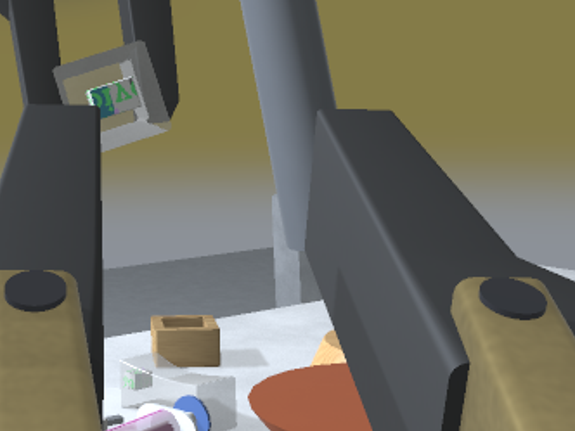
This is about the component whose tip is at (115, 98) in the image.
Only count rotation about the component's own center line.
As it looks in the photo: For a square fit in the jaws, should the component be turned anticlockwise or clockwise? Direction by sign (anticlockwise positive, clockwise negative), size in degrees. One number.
-12
